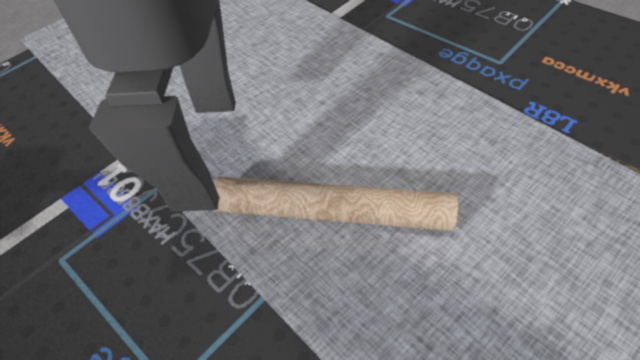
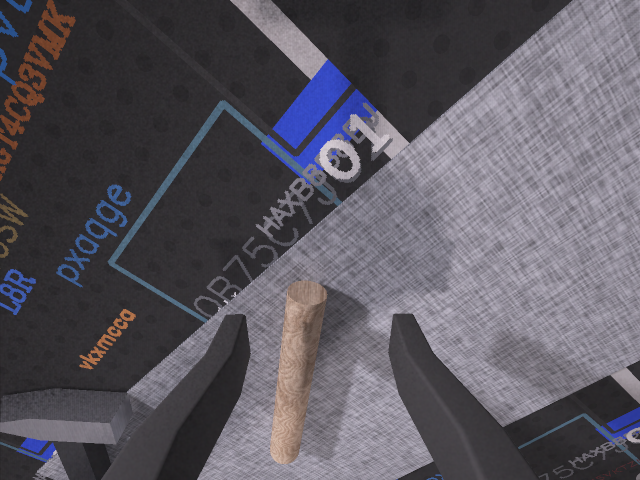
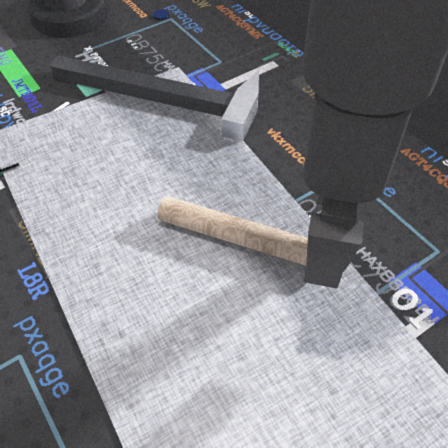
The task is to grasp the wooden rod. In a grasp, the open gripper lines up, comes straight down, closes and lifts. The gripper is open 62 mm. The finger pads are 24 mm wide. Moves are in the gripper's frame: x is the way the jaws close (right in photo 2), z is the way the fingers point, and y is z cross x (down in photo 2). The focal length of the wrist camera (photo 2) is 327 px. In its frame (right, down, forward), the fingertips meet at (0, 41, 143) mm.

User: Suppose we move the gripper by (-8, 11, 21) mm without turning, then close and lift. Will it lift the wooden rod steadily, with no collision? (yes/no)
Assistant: no

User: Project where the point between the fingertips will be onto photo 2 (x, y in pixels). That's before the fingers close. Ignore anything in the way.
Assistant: (303, 322)

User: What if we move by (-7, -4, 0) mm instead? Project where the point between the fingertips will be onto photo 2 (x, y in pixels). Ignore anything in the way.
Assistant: (302, 327)

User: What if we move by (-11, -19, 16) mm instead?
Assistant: (294, 278)
